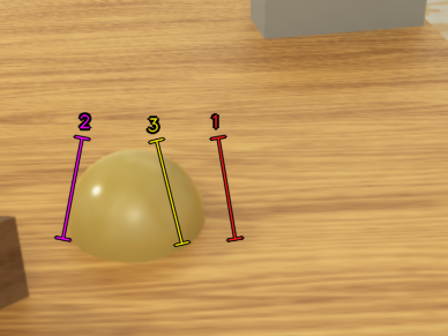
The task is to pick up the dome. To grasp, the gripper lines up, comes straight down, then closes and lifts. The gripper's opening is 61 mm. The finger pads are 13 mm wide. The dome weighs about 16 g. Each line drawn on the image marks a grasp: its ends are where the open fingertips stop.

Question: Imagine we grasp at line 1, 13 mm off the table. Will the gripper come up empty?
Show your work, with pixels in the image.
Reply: Open fingertips: [218, 137] and [235, 239]
Way in: clear.
Between the pads: nothing. They close 5 mm to the side of it.
Answer: Yes
